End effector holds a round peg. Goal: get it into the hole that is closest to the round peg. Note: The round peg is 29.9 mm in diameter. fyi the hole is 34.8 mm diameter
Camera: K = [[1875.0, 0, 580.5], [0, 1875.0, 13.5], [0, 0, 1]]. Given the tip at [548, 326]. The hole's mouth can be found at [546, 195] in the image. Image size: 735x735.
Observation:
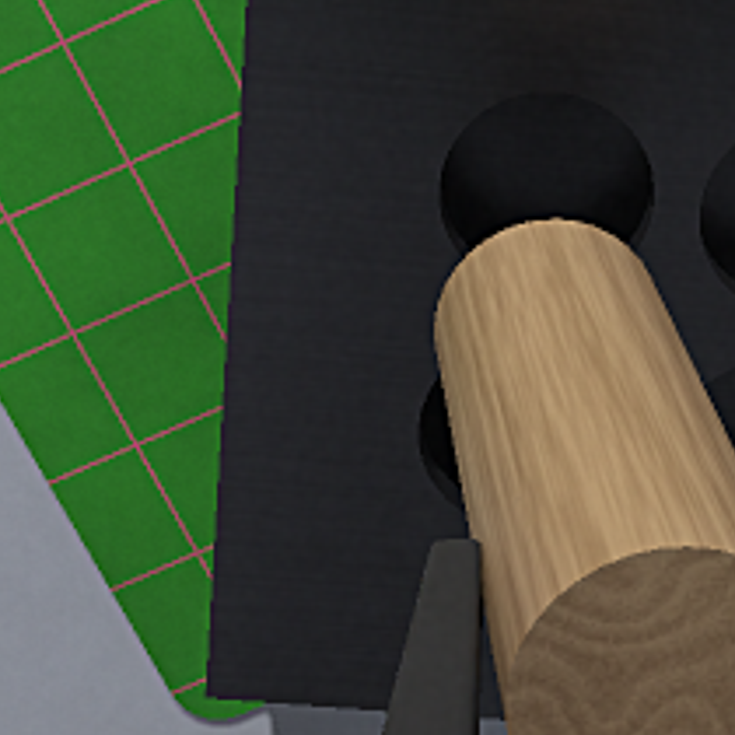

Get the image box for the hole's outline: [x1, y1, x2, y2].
[439, 91, 654, 295]
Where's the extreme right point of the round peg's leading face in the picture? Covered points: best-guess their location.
[659, 317]
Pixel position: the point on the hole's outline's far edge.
[548, 295]
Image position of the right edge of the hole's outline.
[654, 193]
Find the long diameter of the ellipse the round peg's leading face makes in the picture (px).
228 px
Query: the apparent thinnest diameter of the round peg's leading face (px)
206 px
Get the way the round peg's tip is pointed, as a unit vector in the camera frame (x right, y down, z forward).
[-0.15, -0.26, 0.95]
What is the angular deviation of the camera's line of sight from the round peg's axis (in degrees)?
26 degrees
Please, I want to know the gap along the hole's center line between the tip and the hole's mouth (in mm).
57.2 mm
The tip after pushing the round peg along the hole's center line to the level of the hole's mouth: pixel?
[546, 182]
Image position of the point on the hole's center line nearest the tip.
[549, 341]
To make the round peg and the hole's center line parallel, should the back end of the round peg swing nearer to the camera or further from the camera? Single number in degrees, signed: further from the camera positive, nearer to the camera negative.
-1
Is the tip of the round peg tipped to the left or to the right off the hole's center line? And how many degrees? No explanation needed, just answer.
Left, 7 degrees
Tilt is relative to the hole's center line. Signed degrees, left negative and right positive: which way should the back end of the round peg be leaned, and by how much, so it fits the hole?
-7°
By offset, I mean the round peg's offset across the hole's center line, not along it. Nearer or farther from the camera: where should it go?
farther
